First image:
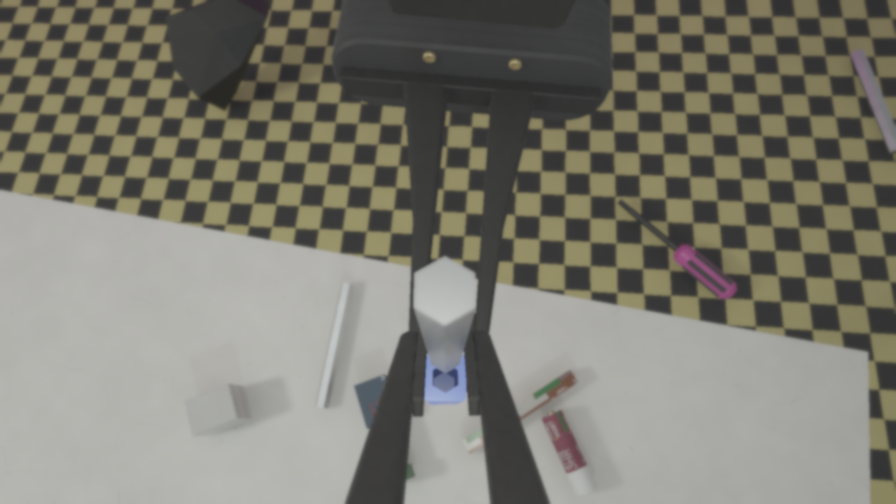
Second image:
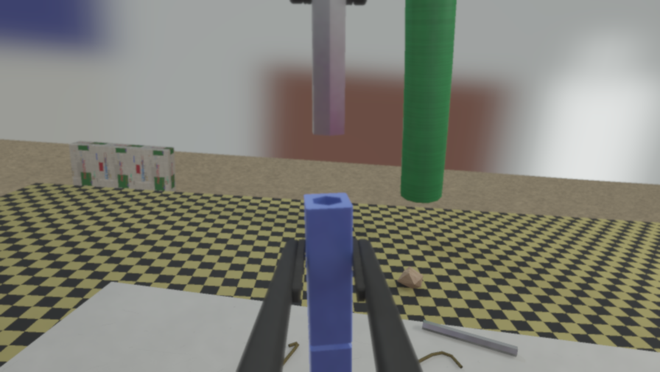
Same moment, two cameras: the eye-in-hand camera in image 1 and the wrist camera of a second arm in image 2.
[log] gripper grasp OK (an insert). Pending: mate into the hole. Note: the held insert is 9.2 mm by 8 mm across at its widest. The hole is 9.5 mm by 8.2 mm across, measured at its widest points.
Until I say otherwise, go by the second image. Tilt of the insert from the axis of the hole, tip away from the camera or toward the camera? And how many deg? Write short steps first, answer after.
If it were straight, the insert would be seen about 82° from end-on
It's seen about 83° from end-on
Its tail end leans 83 - 82 = 1° away from the camera, so its tip points toward the camera
=> Toward, 1 degree
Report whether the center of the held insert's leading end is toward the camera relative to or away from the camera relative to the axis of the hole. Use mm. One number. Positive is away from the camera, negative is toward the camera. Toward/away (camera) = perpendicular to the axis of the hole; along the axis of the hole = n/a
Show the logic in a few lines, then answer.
Tip at (328, 133), hole at (327, 200)
Gap along the axis ≈ 20.0 mm
Pushed straight in, it lands at (329, 205)
Its miss has a component of 4.8 px toward the camera
Scale that way ≈ 1.07 px/mm
Offset = 4.8 / 1.07 = 4.5 mm
=> -4.5
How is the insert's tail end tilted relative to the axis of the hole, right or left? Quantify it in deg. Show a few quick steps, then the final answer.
Tip at (328, 133)
30 mm back along its center line: (328, 10)
If it were straight, that would be at (326, 10)
The difference has a component of 1.6 px right
At about 4.08 px/mm, that's 1.6 / 4.08 = 0.4 mm
Its tail end leans asin(0.4 / 30) = 1° that way, so its tip points left
=> Right, 1 degree
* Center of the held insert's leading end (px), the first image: (445, 356)
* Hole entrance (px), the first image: (445, 377)
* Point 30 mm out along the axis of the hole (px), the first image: (446, 370)
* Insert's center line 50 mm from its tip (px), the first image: (445, 330)
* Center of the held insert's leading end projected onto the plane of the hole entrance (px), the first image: (444, 363)
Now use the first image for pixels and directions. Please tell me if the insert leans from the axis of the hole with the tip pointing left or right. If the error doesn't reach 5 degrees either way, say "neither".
neither
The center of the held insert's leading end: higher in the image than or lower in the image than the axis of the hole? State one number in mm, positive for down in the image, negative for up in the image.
-4.5
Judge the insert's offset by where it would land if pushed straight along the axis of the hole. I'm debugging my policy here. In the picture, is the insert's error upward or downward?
Upward
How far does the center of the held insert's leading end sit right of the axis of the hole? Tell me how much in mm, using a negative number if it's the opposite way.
-0.2
